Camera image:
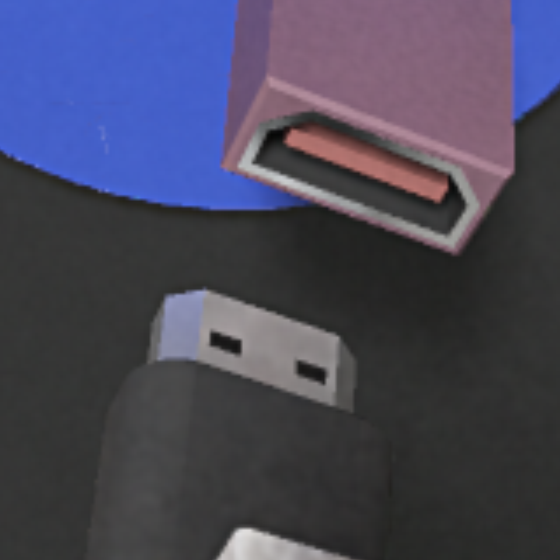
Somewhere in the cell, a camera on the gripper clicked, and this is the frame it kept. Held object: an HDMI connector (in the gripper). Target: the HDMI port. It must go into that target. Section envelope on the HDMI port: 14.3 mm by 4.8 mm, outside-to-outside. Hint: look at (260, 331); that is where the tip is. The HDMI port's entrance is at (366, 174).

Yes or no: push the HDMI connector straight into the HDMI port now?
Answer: No. Tilt the HDMI connector's tail end 2° towards the camera, pivoting on its tip. Move the HDMI connector 6 mm right and 10 mm towards the camera. Then guide it straight in.
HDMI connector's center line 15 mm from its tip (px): (243, 504)
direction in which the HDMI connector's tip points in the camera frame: [0.06, -0.86, 0.50]
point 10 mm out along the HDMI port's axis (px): (362, 282)

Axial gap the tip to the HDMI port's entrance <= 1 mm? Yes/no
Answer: no
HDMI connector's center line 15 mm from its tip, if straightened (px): (247, 498)
